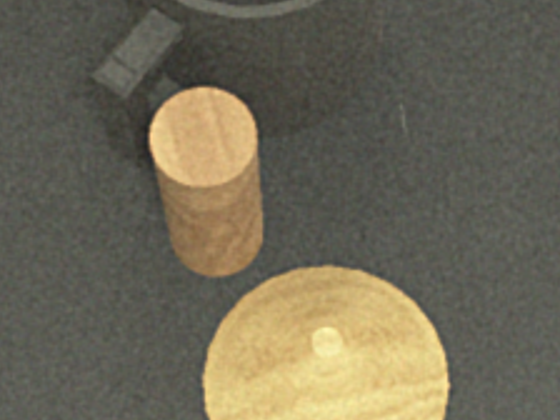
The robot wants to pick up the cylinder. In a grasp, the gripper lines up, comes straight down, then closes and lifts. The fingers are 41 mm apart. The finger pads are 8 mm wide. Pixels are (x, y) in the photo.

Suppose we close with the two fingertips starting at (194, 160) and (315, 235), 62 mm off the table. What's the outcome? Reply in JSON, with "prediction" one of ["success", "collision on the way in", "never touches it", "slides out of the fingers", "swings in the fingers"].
{"prediction": "collision on the way in"}
